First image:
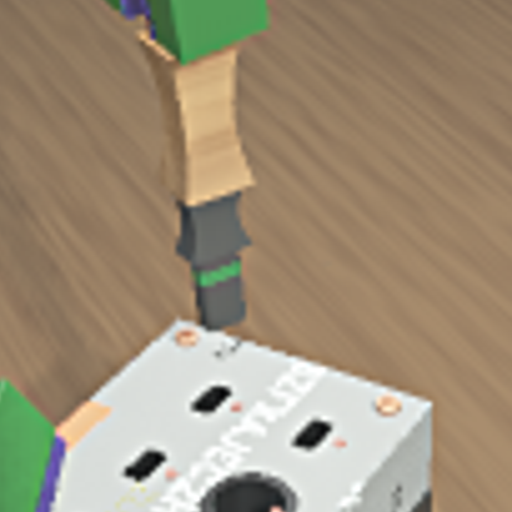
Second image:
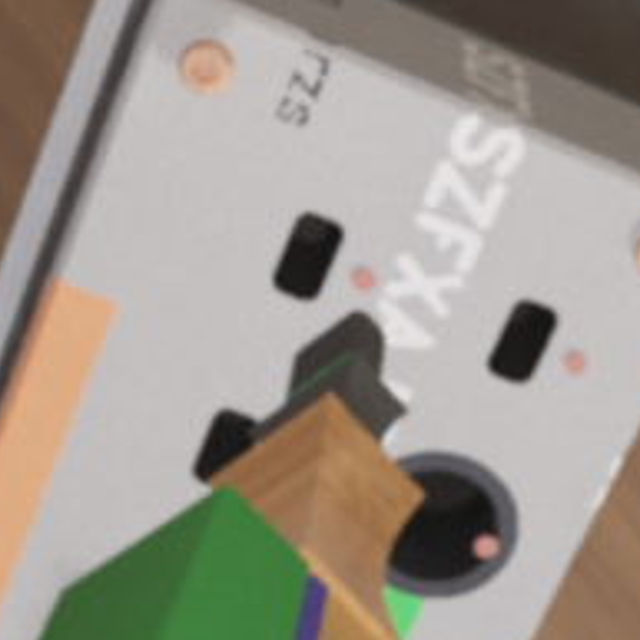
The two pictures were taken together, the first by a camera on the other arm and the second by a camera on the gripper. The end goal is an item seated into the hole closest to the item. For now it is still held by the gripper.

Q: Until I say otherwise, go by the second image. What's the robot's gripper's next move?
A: Tilt the item's back end 2.7° to the right, pivoting on its leading end. Roll it 28.1° anticlockwise, as seen from its back end. Move the item 0.3 cm to the left and 0.1 cm toward the viewer. Then guide it straight in.
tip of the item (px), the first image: (222, 321)
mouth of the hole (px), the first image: (212, 399)
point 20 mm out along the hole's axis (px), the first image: (203, 298)
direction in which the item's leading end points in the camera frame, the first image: [0.06, 0.75, 0.66]
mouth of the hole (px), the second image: (308, 257)
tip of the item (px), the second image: (340, 347)
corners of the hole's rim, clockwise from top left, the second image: (300, 206), (350, 226), (315, 307), (266, 288)
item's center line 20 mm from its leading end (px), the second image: (321, 459)
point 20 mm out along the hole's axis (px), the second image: (299, 357)
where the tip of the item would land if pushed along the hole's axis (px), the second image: (344, 266)
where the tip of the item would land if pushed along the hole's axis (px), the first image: (229, 403)
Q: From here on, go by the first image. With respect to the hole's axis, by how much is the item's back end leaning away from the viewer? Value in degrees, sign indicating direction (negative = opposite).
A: 1.4
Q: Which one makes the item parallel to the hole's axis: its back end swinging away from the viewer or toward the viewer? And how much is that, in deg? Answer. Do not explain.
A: 1.4° toward
